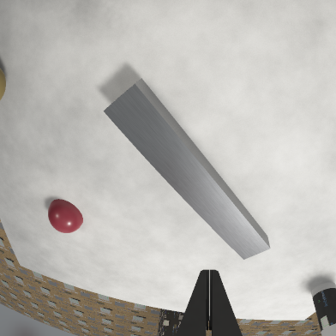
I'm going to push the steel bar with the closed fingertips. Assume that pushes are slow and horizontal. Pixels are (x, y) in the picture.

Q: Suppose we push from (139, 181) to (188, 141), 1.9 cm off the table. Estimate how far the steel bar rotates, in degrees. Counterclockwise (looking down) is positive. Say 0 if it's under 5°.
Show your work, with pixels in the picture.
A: In the picture, it goes mostly right.
The center of mass is at (202, 187).
The push's line passes above the center of mass.
Pushing right, above the center of mass, turns it clockwise.
Answer: -21
